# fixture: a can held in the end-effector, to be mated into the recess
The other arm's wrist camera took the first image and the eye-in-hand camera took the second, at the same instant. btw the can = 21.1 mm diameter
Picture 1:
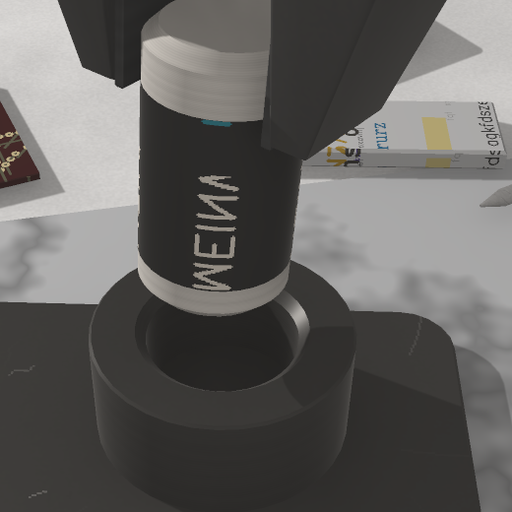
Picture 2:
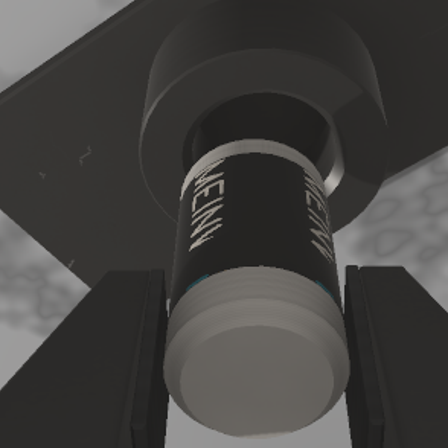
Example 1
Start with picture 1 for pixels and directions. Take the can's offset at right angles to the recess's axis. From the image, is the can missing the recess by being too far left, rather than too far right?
Yes
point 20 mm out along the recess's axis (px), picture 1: x=222, y=218
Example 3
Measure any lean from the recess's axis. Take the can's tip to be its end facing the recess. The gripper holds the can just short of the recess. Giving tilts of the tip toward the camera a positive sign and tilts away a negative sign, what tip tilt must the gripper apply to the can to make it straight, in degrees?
-4°
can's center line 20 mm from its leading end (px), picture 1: x=221, y=153
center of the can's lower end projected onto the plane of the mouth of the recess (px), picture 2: x=253, y=158
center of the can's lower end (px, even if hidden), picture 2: x=253, y=194
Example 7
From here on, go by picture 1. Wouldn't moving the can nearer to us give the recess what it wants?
Yes
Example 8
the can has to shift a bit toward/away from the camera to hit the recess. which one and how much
toward, 1.1 mm
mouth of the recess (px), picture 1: x=222, y=328
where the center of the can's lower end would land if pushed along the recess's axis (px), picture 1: x=212, y=323
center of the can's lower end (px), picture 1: x=212, y=278
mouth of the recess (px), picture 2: x=264, y=158
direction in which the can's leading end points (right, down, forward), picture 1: [-0.05, 0.76, 0.64]
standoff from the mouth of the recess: 8.6 mm
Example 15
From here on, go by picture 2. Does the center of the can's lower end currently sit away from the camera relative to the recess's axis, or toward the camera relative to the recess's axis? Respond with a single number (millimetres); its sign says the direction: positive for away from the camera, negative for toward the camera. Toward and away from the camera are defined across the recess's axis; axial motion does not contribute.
0.0
